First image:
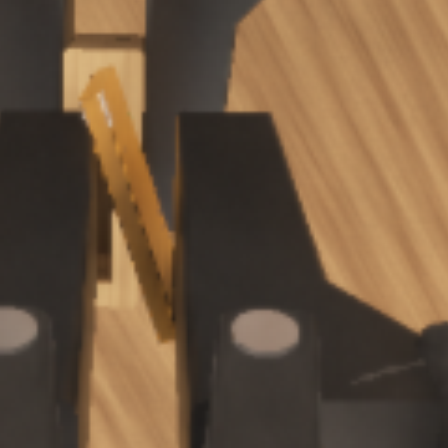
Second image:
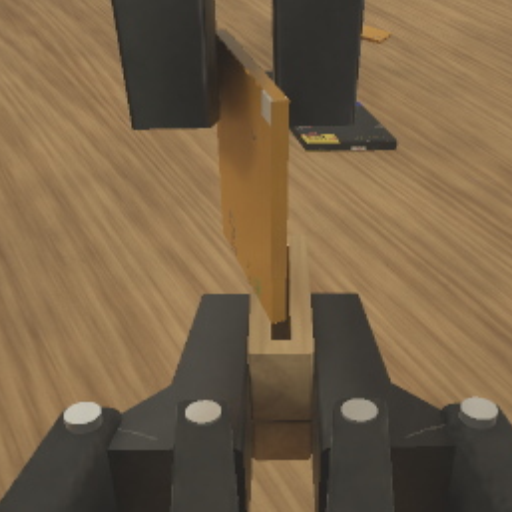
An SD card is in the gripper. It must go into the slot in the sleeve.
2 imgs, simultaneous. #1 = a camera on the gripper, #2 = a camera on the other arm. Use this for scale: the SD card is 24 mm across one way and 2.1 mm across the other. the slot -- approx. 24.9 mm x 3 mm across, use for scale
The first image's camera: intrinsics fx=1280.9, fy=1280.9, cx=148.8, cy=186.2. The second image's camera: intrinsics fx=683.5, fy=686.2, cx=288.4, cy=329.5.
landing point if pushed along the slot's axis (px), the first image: (137, 158)

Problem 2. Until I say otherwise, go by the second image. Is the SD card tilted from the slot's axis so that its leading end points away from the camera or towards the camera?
away

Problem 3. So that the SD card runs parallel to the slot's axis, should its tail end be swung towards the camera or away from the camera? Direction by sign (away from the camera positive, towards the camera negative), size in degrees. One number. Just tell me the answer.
+1.5
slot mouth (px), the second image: (280, 287)
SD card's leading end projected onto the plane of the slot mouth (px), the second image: (252, 299)

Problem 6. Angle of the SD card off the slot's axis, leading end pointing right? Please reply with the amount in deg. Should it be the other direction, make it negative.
-0.9

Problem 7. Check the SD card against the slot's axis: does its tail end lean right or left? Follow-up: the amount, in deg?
0.9 deg right
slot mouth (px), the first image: (101, 181)
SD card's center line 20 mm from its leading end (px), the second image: (248, 152)
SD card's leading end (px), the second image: (251, 274)
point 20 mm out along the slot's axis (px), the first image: (94, 218)
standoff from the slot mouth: 0.005 m

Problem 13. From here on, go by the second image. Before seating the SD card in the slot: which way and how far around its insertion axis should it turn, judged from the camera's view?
clockwise 19.5°

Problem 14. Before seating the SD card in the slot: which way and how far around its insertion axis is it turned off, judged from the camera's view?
counterclockwise 19.5°
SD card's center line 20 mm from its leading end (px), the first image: (133, 197)
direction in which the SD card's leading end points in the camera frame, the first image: [0.01, -0.17, 0.98]
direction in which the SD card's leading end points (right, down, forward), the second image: [-0.02, 0.75, 0.66]
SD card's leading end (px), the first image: (137, 166)

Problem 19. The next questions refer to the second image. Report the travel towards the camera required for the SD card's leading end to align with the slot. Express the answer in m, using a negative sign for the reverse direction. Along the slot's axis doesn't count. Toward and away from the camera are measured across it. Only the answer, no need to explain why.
-0.003

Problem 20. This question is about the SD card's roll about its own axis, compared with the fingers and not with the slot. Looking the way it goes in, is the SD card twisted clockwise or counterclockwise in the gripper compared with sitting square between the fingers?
It's twisted counterclockwise in the gripper.

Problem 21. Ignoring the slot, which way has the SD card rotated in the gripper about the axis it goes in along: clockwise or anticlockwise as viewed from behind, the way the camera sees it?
anticlockwise

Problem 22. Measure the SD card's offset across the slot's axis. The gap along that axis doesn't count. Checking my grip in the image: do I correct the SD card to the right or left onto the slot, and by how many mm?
Right, 4 mm

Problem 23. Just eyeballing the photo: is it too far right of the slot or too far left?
It's too far left.
